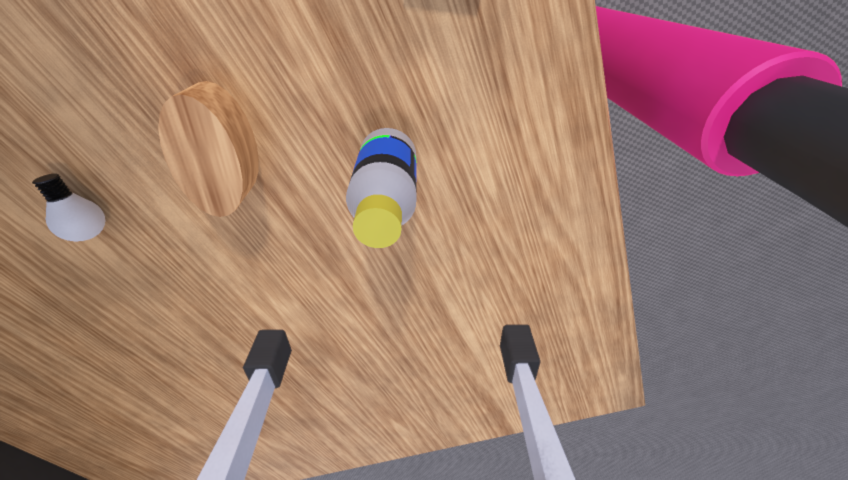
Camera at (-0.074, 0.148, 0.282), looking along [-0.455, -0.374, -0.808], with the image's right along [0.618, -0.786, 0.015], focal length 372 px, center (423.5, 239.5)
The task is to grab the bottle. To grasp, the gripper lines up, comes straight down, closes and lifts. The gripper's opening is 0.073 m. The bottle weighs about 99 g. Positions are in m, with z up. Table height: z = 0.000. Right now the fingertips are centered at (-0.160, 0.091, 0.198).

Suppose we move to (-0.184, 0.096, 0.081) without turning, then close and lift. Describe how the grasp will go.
It's held firmly, and lifts cleanly.

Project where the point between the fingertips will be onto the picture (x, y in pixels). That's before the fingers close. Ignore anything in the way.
(376, 203)

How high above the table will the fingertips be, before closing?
0.081 m
